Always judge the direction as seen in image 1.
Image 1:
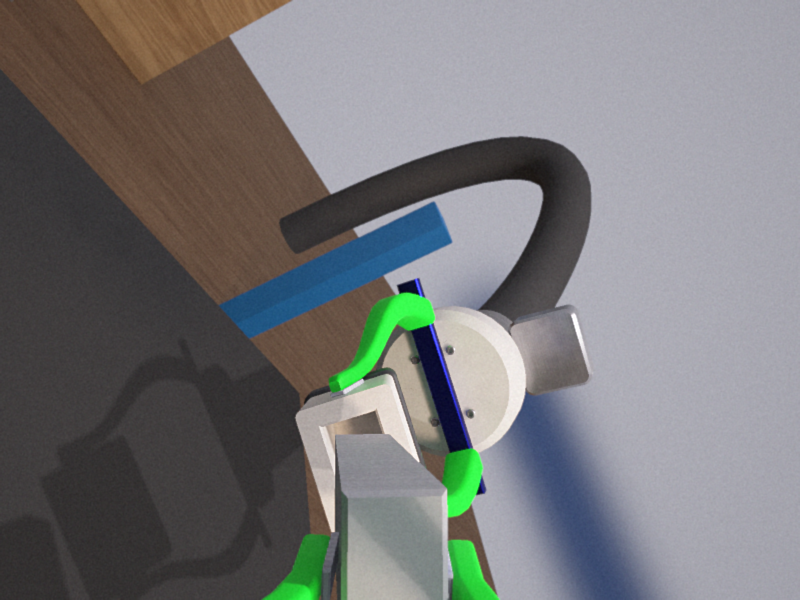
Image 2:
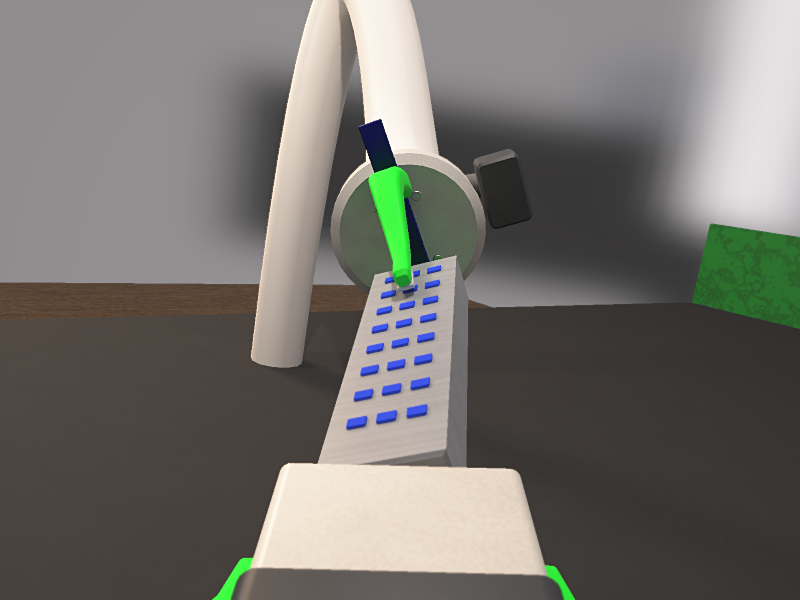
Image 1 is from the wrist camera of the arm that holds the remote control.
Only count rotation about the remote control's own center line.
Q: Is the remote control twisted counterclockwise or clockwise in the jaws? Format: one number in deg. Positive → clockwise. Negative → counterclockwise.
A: -3
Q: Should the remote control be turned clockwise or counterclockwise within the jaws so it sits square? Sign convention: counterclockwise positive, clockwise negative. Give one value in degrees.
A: -3
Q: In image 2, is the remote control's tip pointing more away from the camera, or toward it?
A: Toward
